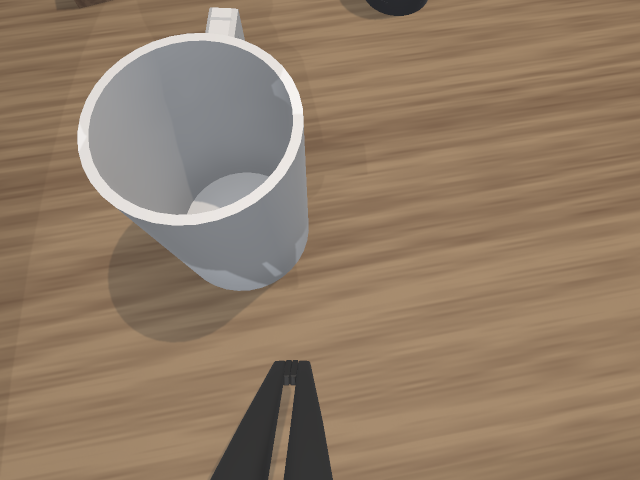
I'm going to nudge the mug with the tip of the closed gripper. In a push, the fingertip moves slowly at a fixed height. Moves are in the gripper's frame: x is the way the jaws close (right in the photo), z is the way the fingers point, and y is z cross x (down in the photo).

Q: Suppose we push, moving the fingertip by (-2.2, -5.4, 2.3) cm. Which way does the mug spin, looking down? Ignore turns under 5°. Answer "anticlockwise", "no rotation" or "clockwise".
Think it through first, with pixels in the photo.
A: The push goes from (292, 364) to (247, 235).
In the photo, it goes mostly up.
The center of mass is at (229, 182). Projected to the push's height, it's at (232, 188).
The push's line passes through the center of mass.
Pushing up, through the center of mass, slides it with almost no turn.
Answer: no rotation
